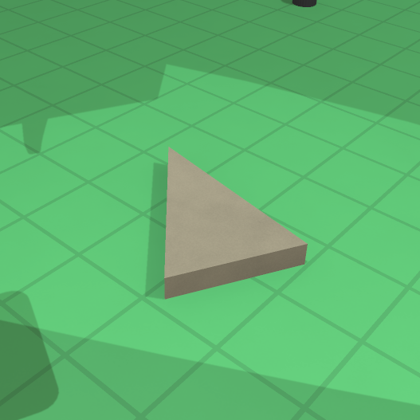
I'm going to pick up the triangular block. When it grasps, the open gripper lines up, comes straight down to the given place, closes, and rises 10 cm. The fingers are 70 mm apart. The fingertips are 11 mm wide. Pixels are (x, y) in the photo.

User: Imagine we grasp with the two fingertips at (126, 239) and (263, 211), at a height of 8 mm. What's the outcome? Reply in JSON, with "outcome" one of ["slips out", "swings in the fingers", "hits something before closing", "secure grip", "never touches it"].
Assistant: {"outcome": "secure grip"}
